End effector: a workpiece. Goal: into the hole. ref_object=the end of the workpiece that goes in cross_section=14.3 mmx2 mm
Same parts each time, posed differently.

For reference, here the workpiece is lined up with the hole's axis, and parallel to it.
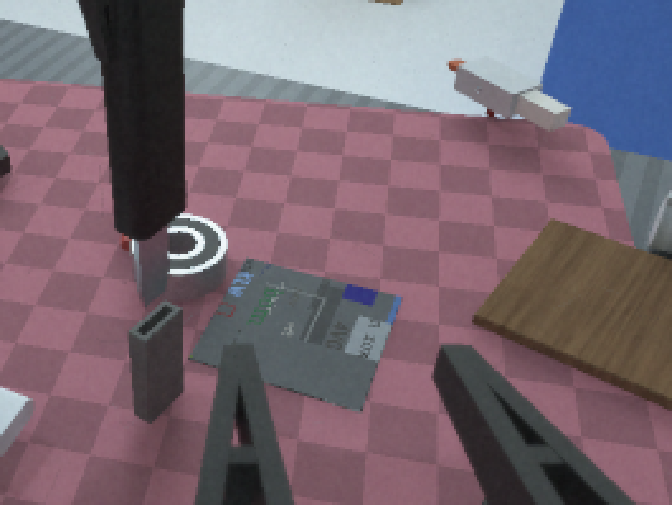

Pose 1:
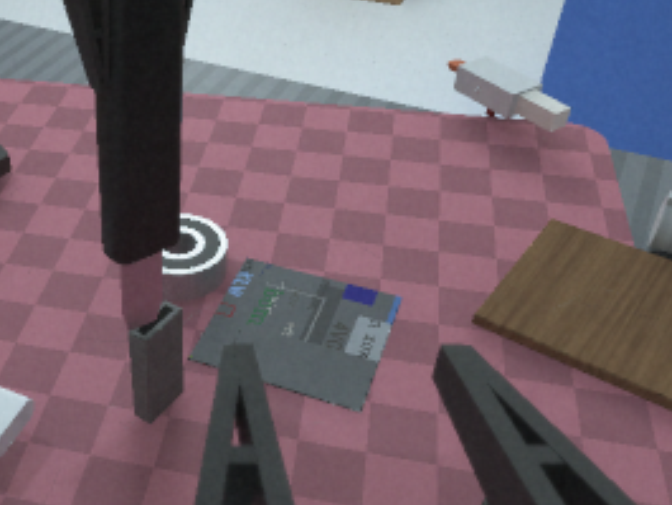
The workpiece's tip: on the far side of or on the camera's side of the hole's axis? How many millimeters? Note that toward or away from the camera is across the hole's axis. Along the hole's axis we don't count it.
Camera's side, 4.1 mm
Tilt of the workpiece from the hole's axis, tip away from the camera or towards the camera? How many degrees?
Towards, 2°
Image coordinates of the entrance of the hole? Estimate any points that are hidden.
(155, 319)

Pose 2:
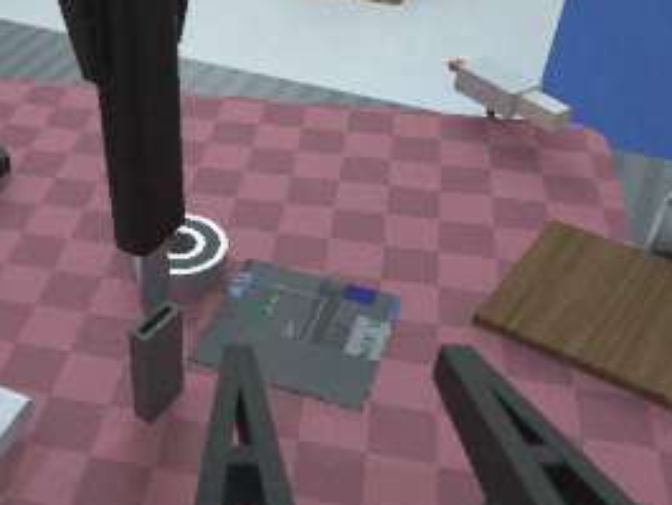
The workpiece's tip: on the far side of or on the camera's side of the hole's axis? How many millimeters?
Camera's side, 1.5 mm
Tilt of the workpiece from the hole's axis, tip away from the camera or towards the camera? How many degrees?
Away, 2°
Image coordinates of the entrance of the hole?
(155, 319)

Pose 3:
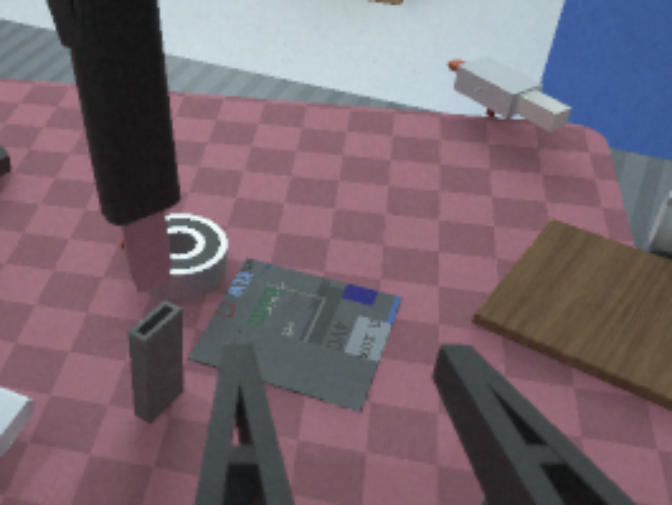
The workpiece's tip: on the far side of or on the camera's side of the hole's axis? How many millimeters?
Far side, 0.2 mm
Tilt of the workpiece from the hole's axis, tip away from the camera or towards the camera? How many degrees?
0°
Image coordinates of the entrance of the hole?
(155, 319)

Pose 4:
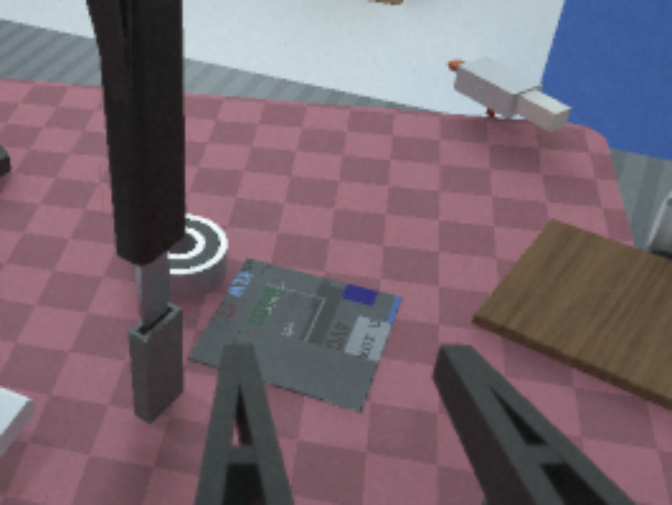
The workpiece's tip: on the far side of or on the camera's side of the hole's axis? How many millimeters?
Camera's side, 0.1 mm
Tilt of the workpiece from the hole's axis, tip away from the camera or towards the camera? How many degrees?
0°
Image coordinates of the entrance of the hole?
(155, 319)
